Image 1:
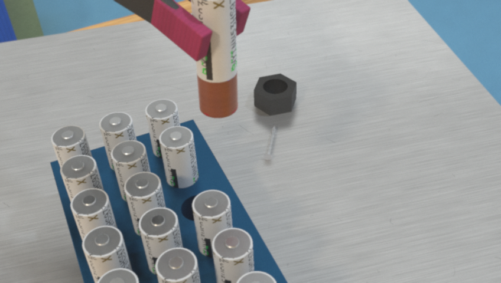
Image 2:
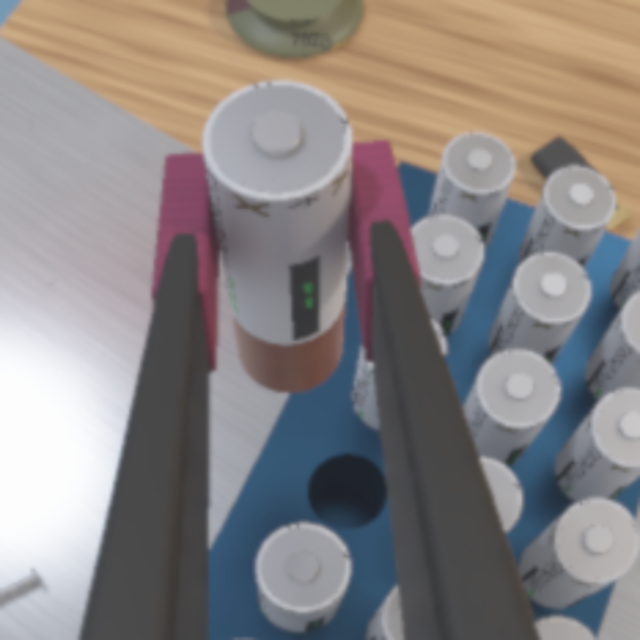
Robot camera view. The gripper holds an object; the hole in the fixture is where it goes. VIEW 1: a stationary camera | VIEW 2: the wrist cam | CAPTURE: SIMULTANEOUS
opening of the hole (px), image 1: (198, 207)
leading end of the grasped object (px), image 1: (218, 106)
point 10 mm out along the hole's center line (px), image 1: (196, 196)
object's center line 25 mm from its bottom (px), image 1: (216, 68)
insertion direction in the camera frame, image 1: [0.03, 0.73, 0.68]
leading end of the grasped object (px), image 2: (289, 346)
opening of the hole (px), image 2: (347, 491)
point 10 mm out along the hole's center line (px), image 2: (350, 481)
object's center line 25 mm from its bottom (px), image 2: (286, 288)
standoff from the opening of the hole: 76.0 mm
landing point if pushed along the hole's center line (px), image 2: (287, 458)
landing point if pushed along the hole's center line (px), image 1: (227, 200)
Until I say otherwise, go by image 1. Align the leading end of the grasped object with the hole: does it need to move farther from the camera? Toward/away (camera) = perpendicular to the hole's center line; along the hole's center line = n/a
no
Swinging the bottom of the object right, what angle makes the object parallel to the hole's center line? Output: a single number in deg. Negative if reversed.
2
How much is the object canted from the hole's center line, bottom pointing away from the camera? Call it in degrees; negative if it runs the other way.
-1
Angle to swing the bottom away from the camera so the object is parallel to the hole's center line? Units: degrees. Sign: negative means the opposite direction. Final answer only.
1
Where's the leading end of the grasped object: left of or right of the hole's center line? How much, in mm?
18.5 mm right
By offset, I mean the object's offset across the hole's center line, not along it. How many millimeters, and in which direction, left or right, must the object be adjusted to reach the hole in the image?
18.5 mm, left
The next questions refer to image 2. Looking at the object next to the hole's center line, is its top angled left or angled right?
left
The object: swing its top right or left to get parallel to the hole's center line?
right
